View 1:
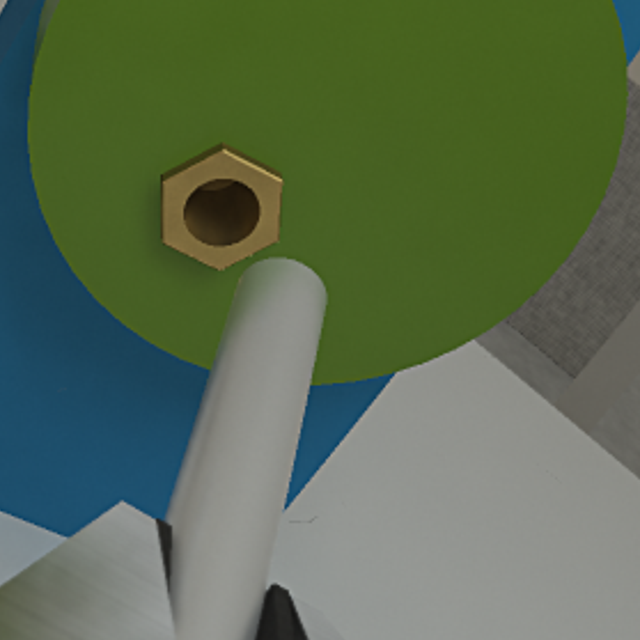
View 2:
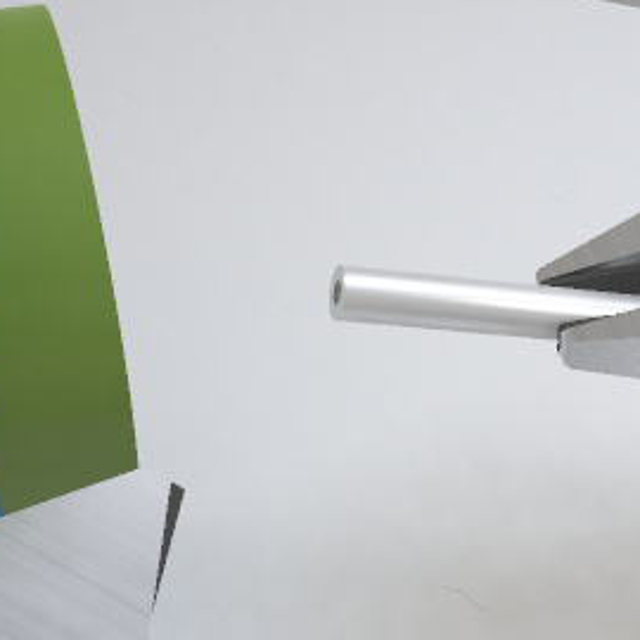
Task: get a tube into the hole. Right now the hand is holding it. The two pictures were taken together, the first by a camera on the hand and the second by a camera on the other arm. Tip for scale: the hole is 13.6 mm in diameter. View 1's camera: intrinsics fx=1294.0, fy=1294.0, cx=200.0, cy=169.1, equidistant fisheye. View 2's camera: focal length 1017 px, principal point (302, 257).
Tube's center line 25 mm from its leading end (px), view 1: (251, 411)
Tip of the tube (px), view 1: (281, 296)
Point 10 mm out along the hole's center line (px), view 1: (227, 241)
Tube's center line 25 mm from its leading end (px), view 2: (441, 302)
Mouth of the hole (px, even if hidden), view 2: (118, 365)
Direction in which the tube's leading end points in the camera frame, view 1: [0.20, -0.49, 0.85]
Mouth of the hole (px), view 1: (222, 212)
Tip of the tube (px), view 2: (337, 292)
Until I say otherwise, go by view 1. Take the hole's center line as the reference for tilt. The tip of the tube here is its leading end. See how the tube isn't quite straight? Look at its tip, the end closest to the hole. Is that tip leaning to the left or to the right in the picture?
Right
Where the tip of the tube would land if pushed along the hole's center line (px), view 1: (243, 142)
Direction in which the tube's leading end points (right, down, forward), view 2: [-0.97, -0.10, -0.24]
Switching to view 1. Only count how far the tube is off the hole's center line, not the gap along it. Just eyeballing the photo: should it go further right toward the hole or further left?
It should go further left.
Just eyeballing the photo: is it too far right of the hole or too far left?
It's too far right.
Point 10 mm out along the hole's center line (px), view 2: (162, 356)
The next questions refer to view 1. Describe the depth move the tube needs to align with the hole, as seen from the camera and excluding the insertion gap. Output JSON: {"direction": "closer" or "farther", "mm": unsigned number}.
{"direction": "farther", "mm": 12.6}
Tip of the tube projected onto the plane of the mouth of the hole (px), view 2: (117, 336)
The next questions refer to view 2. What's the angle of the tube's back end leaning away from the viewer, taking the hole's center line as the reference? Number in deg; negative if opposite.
0
